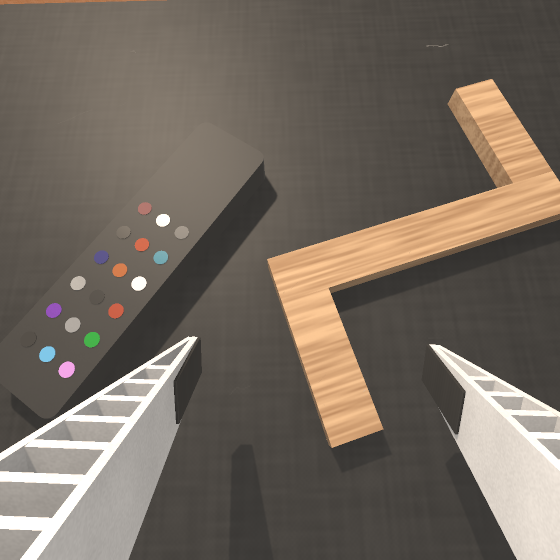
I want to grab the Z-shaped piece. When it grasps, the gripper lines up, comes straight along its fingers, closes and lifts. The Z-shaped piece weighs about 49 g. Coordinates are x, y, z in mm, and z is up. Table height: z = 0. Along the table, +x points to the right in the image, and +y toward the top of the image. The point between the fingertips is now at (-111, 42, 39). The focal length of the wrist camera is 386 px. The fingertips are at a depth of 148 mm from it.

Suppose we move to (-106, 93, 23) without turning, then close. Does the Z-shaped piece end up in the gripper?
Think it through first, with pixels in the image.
Open fingertips: (226, 249) and (408, 254)
Their height above the table: 23 mm
Way in: clear.
Between the pads: nothing. They close 8 mm short of it.
Answer: No.
